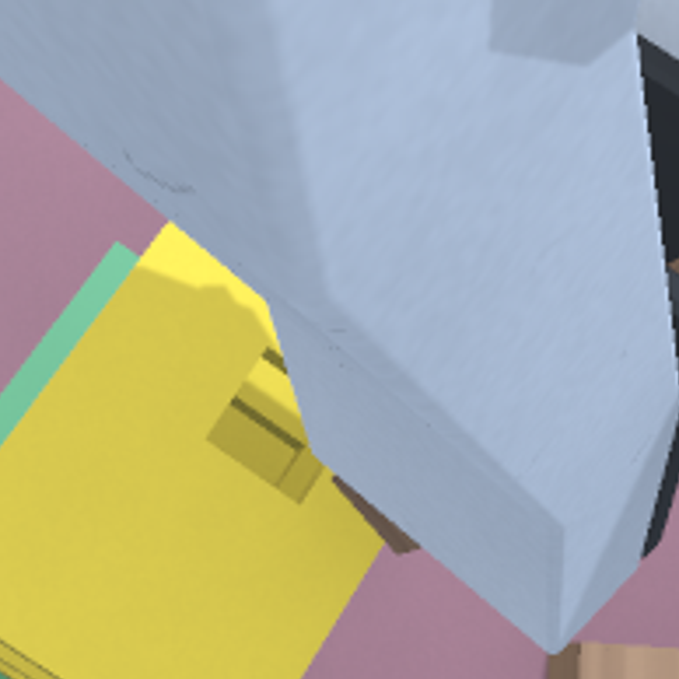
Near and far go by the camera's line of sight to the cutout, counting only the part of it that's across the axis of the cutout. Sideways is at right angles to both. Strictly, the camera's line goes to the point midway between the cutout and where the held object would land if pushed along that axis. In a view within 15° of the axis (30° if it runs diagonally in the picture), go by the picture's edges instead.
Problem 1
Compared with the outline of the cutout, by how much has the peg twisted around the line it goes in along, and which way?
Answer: Clockwise, 14°.
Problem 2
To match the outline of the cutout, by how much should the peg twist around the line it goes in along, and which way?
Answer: Anticlockwise, 14°.
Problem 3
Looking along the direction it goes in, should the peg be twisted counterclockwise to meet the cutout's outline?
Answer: Yes.
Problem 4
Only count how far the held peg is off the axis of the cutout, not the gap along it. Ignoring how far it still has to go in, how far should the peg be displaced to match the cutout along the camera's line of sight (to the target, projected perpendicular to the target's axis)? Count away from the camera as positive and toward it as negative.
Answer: -6.8 mm
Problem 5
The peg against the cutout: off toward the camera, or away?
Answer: away
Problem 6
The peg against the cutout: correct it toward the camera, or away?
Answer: toward the camera
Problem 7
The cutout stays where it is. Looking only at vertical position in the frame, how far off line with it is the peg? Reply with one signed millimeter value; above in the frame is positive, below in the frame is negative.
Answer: -10.4 mm
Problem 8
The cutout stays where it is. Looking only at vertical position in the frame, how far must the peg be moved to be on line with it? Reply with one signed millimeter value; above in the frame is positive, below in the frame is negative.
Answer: +10.4 mm
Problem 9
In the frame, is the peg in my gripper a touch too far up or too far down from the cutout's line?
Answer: down
